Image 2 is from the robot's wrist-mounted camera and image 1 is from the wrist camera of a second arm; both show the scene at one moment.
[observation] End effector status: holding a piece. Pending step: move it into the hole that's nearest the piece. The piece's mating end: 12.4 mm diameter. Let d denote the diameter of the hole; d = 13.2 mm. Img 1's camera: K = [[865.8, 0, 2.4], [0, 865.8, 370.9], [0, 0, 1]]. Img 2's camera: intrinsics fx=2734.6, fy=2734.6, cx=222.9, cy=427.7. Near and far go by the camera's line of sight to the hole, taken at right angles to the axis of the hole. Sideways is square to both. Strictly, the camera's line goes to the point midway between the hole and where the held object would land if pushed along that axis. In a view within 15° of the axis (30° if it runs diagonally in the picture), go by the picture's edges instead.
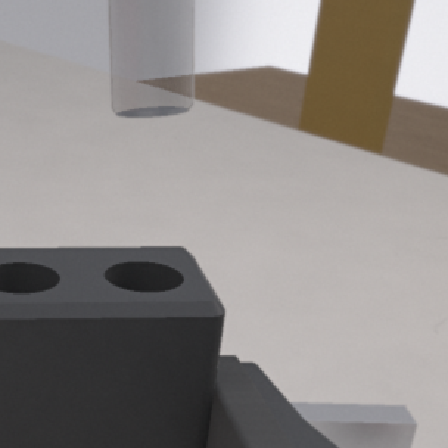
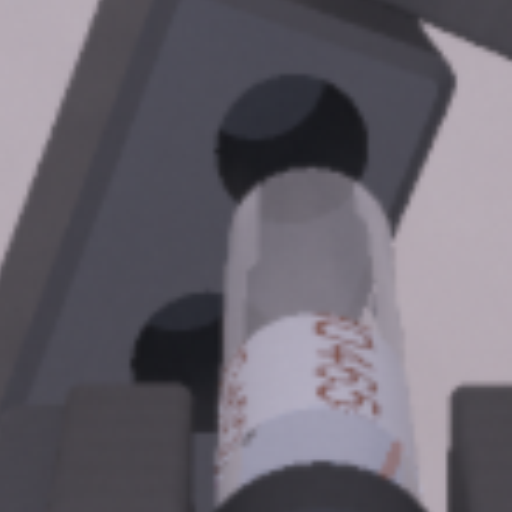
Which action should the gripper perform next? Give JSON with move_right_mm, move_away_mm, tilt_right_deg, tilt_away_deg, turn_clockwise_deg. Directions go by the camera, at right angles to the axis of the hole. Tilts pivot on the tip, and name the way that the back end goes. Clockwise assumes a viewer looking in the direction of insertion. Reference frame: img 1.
{"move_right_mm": 0.9, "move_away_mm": -1.7, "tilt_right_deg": 6, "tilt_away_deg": -4, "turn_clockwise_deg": 0}
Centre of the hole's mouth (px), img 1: (143, 276)
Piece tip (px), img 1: (152, 111)
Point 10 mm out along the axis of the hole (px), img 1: (148, 218)
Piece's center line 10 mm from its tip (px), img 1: (151, 41)
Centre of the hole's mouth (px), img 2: (292, 149)
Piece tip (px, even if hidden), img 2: (309, 241)
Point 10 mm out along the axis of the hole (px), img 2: (307, 182)
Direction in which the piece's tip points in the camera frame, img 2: [0.02, -0.41, 0.91]
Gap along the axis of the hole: 26 mm
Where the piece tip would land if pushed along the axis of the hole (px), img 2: (269, 148)
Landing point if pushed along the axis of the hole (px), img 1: (138, 272)
